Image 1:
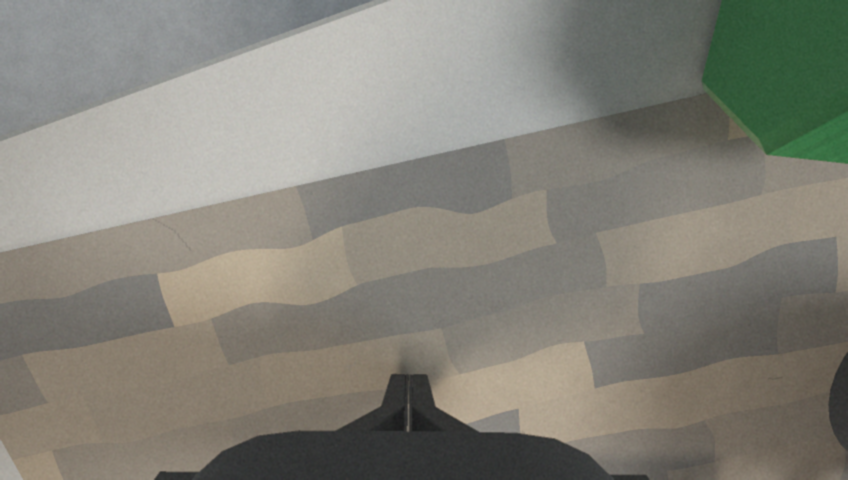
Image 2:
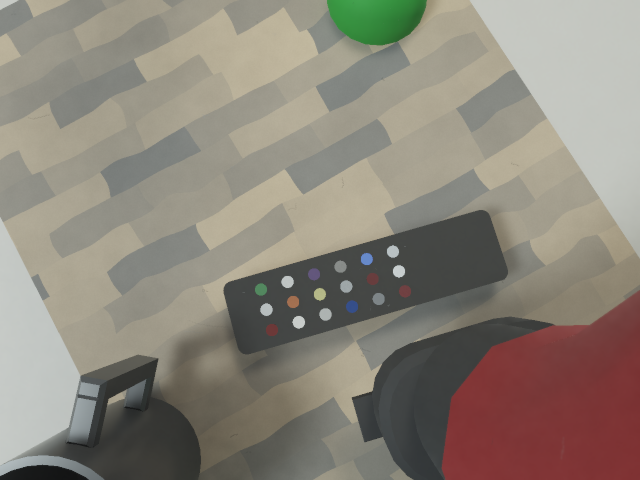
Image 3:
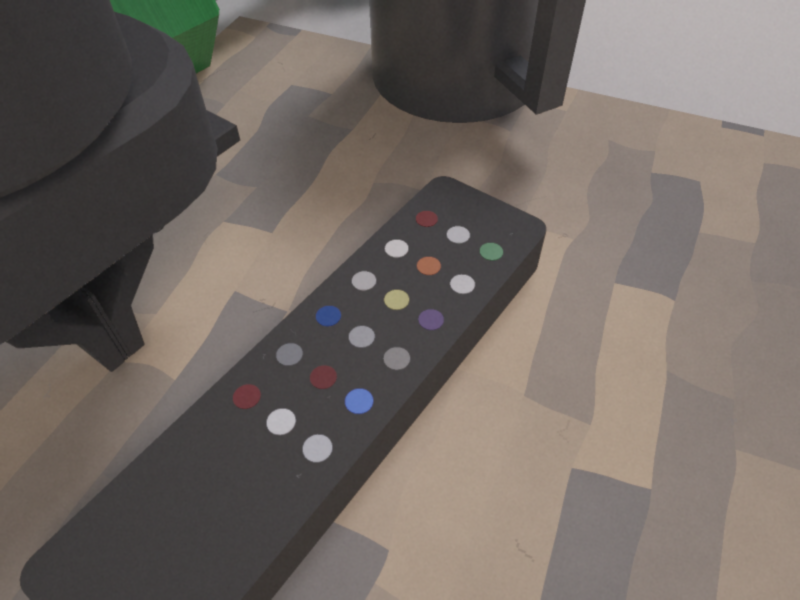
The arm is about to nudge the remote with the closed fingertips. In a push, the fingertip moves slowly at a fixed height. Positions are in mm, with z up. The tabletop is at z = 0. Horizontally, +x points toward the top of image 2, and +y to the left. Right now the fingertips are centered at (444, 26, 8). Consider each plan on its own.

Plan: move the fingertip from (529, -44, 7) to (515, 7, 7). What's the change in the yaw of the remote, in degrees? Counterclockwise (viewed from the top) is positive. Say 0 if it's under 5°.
0

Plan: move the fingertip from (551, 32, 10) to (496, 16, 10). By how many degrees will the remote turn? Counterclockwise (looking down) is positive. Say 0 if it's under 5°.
-27

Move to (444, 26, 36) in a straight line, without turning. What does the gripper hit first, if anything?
Nothing

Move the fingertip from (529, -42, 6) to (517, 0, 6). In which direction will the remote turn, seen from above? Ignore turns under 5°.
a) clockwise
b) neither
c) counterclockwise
b

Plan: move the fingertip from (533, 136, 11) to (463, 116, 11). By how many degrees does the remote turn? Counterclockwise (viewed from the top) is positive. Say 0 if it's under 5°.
29

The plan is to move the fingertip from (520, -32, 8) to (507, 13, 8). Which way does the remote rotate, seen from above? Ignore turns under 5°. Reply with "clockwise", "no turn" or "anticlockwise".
no turn
